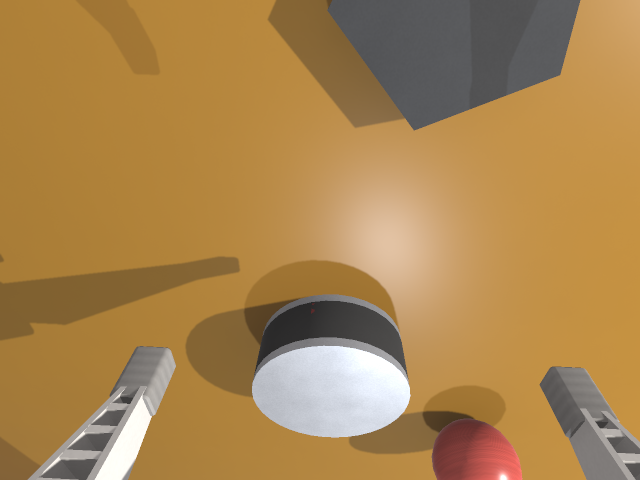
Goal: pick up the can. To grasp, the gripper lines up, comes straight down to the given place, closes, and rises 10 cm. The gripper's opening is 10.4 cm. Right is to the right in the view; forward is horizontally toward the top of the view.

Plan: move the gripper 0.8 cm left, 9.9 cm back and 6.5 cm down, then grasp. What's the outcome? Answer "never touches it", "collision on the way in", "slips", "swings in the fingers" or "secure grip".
secure grip
